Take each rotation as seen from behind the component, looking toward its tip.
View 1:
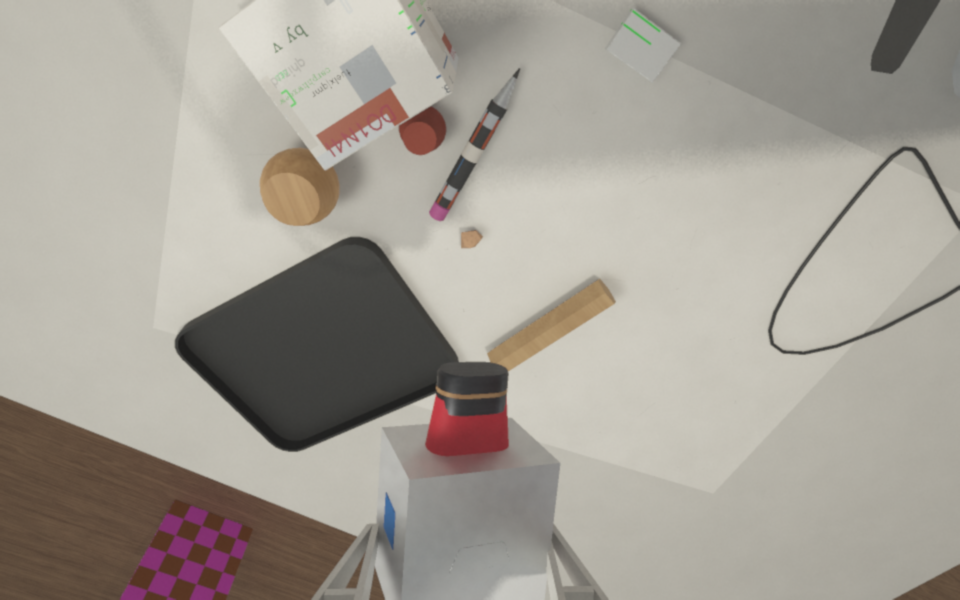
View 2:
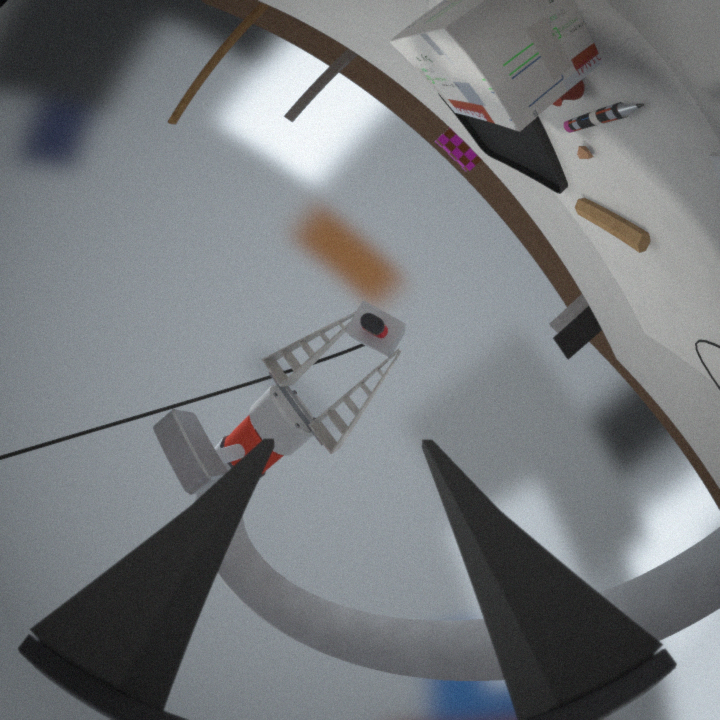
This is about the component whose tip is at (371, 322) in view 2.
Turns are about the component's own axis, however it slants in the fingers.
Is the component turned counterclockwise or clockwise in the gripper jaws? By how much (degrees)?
Clockwise, 20°

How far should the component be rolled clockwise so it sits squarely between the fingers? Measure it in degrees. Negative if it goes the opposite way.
-20
